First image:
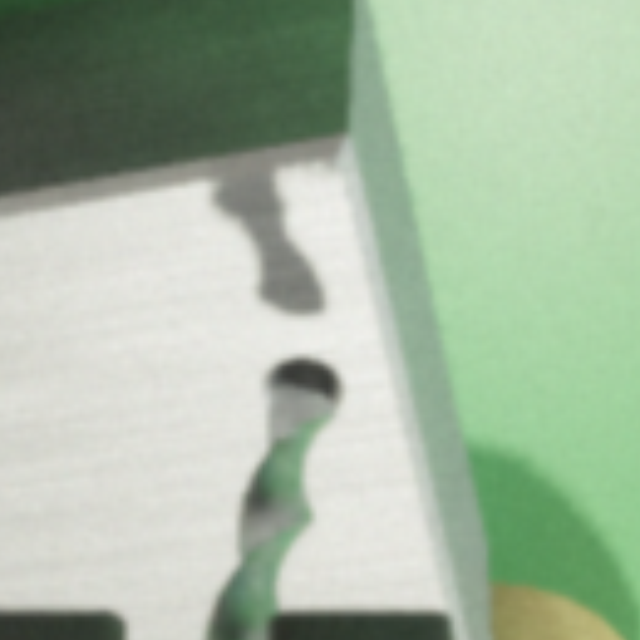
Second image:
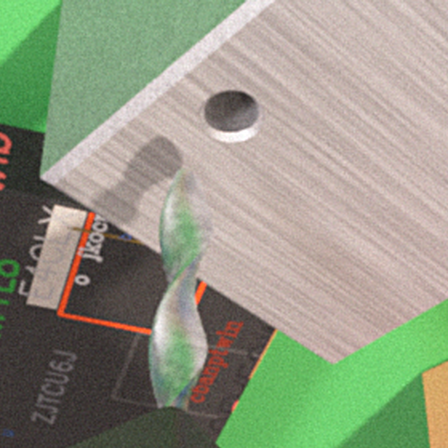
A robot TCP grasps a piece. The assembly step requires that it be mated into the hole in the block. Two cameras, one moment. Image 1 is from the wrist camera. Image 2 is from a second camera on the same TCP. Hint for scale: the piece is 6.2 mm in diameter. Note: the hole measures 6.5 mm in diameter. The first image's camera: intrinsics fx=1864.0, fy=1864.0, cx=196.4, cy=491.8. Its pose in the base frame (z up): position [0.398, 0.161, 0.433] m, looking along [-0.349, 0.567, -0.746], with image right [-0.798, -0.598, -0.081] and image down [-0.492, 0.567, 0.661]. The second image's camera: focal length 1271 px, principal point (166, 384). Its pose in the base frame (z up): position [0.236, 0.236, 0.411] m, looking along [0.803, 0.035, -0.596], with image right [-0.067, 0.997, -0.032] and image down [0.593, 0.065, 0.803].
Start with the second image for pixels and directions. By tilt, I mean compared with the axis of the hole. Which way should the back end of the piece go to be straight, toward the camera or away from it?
Toward the camera, by 8.0°.
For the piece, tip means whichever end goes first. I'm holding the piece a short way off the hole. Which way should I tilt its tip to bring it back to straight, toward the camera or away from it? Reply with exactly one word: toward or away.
away
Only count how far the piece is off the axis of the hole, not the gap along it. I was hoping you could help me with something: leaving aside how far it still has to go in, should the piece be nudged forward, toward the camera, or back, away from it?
forward
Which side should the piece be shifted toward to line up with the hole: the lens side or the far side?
the lens side
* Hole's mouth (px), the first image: (302, 389)
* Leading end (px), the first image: (304, 403)
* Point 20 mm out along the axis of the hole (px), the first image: (293, 537)
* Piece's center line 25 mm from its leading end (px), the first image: (261, 579)
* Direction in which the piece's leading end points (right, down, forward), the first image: [0.18, -0.57, 0.80]
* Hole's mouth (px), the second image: (231, 116)
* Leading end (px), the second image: (190, 184)
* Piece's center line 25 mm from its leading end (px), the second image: (176, 376)
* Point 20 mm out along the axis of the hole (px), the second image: (231, 242)
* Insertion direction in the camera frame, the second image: [0.03, -0.80, 0.60]
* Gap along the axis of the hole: 8.7 mm
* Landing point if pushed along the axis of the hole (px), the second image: (191, 132)
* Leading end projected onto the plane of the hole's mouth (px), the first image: (308, 343)
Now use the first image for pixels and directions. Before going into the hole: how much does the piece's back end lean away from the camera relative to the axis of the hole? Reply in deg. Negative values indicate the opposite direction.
-6.1
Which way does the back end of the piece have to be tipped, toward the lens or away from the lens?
Away from the lens
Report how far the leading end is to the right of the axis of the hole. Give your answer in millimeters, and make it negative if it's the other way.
0.2
